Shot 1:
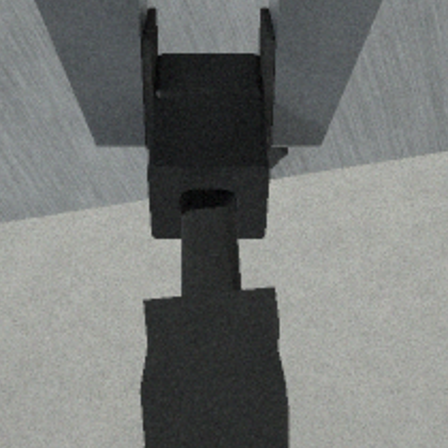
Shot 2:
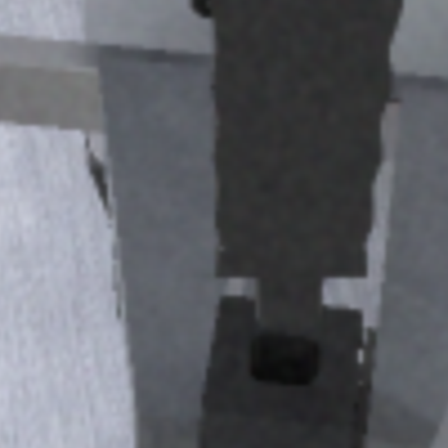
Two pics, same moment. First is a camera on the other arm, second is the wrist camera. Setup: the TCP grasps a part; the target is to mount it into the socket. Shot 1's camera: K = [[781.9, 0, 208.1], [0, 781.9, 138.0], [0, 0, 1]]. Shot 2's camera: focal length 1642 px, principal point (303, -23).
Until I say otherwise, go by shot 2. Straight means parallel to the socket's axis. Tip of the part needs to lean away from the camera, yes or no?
No
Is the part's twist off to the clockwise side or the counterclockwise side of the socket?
counterclockwise
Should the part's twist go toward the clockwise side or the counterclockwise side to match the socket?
clockwise
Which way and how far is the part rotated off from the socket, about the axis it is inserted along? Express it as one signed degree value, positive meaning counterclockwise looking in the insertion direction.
+7.6°
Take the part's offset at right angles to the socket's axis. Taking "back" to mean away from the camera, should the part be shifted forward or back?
forward
